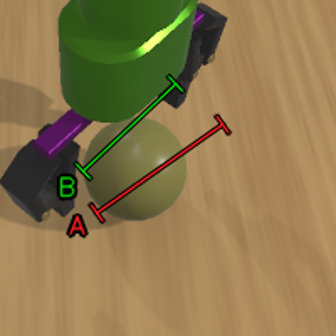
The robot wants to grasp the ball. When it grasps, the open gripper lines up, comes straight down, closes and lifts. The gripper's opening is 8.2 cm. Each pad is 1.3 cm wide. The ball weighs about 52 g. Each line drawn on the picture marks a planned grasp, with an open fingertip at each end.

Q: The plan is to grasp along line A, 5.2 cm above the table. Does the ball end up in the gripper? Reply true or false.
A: false
